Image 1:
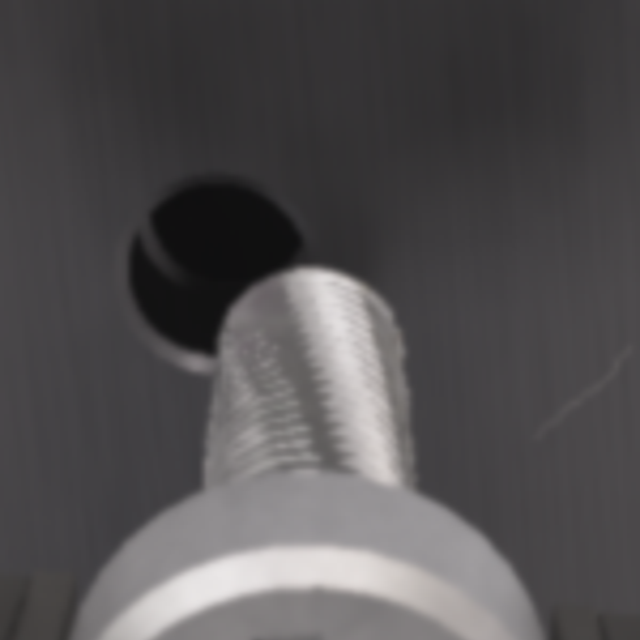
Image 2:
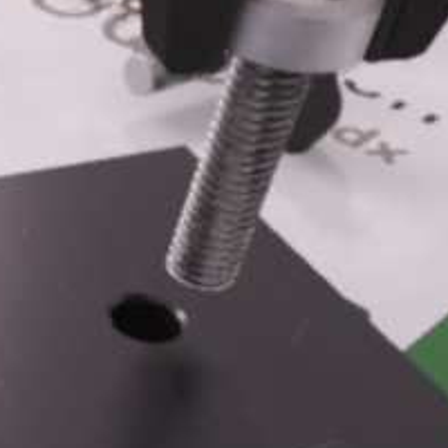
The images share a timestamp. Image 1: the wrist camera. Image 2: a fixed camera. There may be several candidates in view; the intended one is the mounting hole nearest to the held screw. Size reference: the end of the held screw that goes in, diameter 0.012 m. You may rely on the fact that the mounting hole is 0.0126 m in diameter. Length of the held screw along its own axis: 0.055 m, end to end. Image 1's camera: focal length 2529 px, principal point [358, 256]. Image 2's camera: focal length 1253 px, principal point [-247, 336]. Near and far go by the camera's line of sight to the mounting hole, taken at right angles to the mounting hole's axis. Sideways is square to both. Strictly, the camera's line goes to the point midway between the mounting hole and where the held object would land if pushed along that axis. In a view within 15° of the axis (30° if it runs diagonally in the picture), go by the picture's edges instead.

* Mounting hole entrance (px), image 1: [217, 274]
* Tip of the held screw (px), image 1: [310, 352]
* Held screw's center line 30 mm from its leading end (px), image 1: [308, 550]
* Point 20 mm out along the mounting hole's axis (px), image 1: [200, 366]
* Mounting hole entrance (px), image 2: [146, 317]
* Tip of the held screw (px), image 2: [199, 271]
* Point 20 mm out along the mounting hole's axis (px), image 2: [171, 226]
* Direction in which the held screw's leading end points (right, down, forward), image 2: [-0.03, 0.73, 0.68]
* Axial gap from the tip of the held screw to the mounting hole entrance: 11.0 mm
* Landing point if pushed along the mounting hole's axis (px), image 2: [185, 320]
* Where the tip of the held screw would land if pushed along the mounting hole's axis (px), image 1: [312, 303]
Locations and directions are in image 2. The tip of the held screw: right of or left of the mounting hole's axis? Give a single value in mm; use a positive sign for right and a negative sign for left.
6.5
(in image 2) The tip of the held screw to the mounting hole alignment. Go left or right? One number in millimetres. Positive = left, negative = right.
6.5
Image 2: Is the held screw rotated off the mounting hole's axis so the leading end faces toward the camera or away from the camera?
Away
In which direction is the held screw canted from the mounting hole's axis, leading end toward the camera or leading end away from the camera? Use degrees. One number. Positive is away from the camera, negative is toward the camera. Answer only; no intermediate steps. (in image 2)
2
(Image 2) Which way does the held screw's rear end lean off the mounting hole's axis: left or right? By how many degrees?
Right, 2°
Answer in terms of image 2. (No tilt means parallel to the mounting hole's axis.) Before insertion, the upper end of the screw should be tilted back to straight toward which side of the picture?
Left
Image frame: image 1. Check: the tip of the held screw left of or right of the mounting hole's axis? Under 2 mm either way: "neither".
Right
